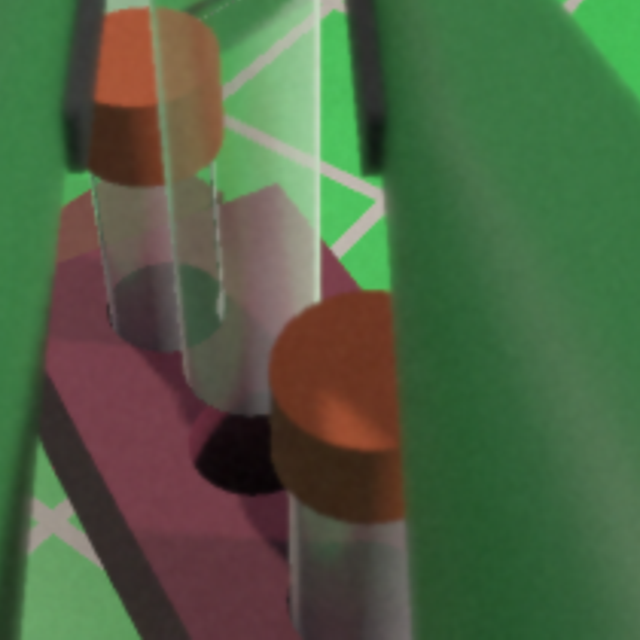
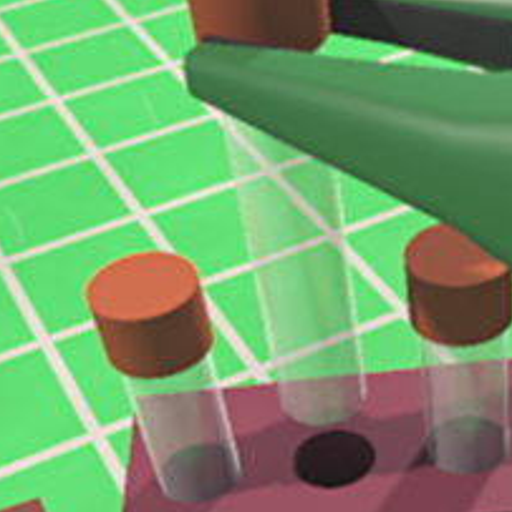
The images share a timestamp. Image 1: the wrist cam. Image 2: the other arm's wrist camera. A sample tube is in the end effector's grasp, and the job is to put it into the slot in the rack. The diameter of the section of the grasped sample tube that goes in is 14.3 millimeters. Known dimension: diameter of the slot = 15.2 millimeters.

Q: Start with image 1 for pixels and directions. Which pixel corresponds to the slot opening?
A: [254, 442]
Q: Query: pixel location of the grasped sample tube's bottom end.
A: [251, 368]
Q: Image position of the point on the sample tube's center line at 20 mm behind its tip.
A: [245, 241]
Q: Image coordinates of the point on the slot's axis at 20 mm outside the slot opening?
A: [248, 333]
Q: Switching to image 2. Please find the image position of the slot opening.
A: [333, 458]
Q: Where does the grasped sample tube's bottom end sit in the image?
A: [324, 399]
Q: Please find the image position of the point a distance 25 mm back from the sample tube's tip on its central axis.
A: [303, 277]
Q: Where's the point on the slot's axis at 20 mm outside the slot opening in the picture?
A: [319, 373]
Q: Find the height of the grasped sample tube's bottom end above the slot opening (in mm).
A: 14
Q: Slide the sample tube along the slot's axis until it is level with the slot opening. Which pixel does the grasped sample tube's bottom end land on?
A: [334, 458]
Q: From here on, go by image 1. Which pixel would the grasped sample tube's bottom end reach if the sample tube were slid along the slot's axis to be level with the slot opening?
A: [255, 442]
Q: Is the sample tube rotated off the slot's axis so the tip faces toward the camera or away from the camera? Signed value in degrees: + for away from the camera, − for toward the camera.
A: 0
